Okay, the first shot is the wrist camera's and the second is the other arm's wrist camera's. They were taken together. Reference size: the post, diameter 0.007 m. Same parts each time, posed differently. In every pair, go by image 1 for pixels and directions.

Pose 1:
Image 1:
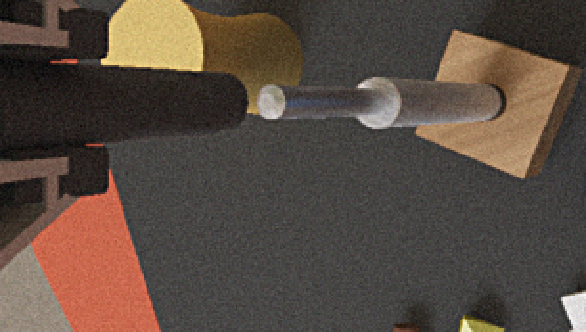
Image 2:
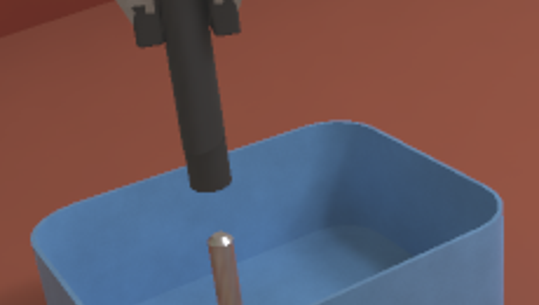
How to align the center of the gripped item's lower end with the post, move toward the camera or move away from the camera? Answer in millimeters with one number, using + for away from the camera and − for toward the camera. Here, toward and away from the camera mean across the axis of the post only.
0.0

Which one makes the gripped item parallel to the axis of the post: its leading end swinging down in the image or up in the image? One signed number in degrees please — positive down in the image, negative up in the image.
0

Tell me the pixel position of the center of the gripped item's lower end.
(223, 102)

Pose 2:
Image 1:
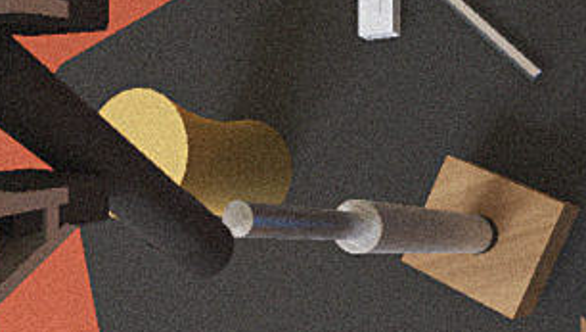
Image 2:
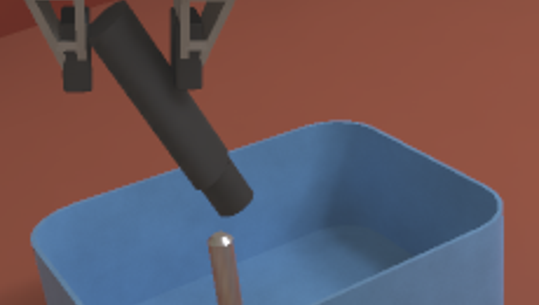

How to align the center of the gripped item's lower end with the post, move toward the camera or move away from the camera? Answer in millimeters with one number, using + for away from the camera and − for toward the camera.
0.1

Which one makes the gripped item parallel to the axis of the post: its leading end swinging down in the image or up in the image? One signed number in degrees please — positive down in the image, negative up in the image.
-23

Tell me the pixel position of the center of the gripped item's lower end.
(207, 250)

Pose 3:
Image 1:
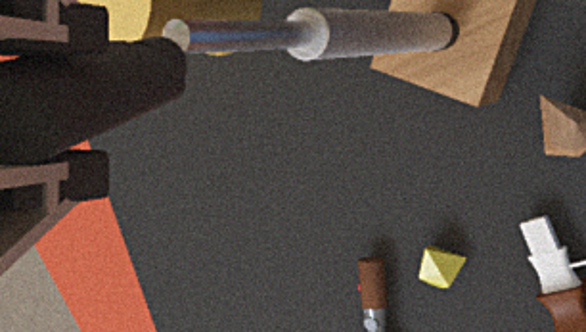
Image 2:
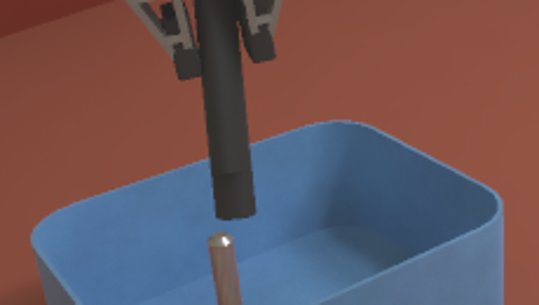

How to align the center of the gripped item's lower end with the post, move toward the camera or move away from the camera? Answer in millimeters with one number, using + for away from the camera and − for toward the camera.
0.5

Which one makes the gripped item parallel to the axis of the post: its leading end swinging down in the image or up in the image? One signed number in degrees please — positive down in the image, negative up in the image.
4

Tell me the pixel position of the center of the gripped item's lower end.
(160, 64)
